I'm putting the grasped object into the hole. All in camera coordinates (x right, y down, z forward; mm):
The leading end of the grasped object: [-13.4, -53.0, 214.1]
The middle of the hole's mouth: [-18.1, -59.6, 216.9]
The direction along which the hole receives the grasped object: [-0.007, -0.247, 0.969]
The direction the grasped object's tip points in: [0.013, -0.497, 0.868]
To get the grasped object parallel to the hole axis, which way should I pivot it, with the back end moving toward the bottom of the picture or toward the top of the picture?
Up
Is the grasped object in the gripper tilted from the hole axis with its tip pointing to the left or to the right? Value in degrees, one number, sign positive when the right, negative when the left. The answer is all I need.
+1
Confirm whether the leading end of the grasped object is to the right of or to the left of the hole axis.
Right
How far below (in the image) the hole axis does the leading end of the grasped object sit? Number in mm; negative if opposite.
+6
